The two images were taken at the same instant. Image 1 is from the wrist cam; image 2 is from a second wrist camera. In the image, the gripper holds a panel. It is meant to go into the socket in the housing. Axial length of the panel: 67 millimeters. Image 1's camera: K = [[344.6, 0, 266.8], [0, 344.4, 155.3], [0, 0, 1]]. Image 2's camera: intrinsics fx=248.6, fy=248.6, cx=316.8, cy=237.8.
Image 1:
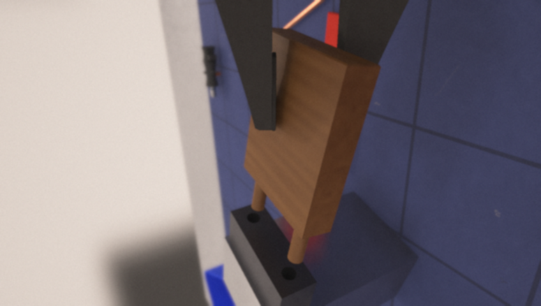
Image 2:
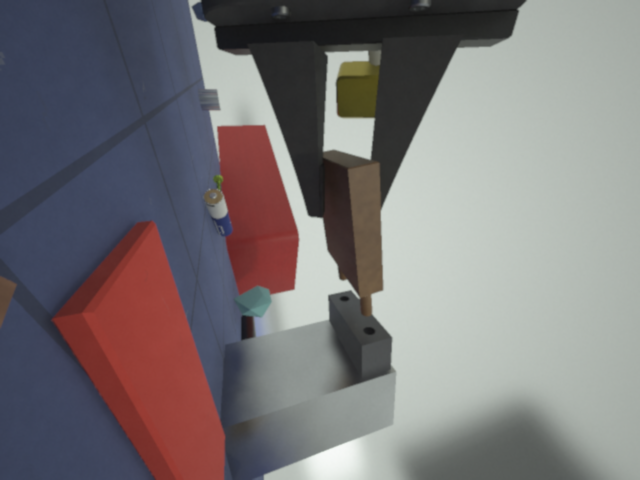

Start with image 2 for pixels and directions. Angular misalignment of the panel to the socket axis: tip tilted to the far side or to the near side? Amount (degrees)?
9.4 degrees to the far side

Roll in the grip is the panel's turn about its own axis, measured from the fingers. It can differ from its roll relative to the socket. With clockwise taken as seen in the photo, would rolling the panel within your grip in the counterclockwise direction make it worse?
Yes

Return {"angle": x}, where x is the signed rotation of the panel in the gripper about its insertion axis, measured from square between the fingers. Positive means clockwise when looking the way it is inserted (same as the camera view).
{"angle": -27.4}

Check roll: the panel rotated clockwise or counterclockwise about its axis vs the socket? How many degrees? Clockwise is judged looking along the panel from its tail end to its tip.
2.0 degrees clockwise

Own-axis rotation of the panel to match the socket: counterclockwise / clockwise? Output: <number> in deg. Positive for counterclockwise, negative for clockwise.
2.0

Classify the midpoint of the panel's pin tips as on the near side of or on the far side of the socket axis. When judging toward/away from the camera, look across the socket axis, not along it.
far side

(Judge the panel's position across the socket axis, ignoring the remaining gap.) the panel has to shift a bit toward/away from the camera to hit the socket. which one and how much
toward, 2.0 mm

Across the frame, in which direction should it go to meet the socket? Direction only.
right

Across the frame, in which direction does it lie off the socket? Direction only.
left

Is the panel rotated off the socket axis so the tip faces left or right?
right

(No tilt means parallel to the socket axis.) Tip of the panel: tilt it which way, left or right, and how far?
4.1° to the left
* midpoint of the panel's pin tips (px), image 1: (274, 231)
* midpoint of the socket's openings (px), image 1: (270, 243)
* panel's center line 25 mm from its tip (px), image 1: (286, 173)
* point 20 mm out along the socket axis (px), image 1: (275, 208)
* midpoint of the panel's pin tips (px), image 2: (354, 294)
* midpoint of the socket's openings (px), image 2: (355, 313)
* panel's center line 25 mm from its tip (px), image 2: (349, 251)
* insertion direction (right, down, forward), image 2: [0.06, 0.95, 0.32]
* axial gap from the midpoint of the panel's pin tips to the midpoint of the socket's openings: 9.8 mm
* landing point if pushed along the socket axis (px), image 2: (354, 310)
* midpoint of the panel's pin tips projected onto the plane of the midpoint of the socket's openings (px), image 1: (272, 247)
